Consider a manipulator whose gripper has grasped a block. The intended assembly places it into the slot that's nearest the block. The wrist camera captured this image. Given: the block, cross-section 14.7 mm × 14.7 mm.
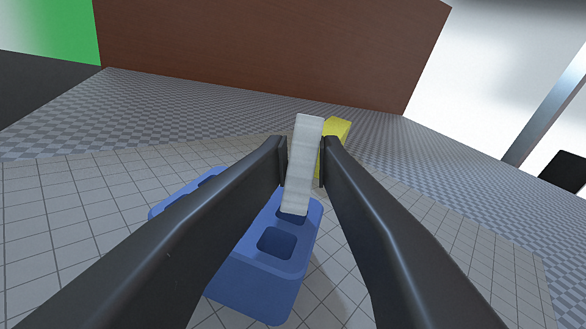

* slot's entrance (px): (292, 212)
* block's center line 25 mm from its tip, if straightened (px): (304, 172)
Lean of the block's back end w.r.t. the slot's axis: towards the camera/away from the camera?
away
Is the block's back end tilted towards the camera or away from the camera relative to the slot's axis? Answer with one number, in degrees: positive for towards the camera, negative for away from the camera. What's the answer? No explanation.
-20
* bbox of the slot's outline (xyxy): [273, 199, 309, 227]
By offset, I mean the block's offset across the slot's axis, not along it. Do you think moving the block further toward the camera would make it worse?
Yes
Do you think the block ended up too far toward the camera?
Yes
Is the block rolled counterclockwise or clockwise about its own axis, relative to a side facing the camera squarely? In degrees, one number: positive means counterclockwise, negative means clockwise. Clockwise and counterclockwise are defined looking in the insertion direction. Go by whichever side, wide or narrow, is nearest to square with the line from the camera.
1
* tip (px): (293, 210)
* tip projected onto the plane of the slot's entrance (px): (291, 216)
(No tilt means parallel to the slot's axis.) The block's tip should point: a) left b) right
a
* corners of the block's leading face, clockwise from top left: (282, 204), (305, 208), (305, 216), (280, 211)
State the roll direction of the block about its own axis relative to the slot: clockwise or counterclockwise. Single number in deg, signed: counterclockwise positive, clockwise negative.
10
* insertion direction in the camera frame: [-0.24, 0.87, 0.44]
